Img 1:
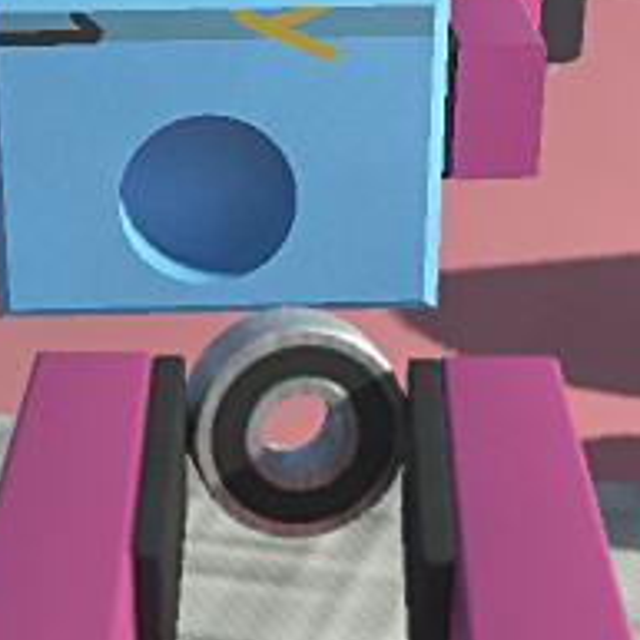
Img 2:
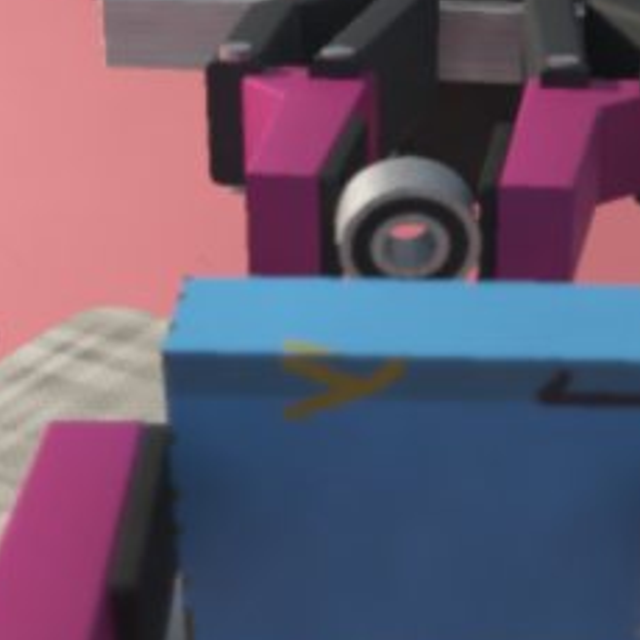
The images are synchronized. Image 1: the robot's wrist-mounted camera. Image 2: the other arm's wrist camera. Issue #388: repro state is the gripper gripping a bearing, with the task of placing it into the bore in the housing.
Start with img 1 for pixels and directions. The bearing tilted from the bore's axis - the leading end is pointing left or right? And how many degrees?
8 degrees left
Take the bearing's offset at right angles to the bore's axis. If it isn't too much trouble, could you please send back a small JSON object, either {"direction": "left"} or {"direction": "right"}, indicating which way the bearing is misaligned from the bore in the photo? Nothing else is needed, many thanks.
{"direction": "right"}
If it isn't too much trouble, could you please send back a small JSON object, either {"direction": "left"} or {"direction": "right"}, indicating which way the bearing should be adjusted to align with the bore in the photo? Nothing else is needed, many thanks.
{"direction": "left"}
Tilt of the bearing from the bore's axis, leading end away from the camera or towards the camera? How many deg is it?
9 degrees away
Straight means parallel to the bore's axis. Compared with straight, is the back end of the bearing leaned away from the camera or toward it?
Toward the camera
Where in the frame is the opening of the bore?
(208, 200)
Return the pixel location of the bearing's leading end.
(286, 411)
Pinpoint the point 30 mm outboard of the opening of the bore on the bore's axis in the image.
(221, 325)
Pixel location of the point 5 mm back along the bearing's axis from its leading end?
(298, 429)
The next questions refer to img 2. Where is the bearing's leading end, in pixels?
(410, 247)
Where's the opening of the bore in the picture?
(431, 460)
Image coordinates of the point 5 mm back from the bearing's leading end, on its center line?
(406, 223)
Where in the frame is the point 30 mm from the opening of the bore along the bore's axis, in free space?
(441, 320)
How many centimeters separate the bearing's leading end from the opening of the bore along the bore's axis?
4.8 cm
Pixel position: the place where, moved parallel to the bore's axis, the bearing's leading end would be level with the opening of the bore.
(387, 455)
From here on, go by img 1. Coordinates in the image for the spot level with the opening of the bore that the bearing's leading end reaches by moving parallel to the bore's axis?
(253, 195)
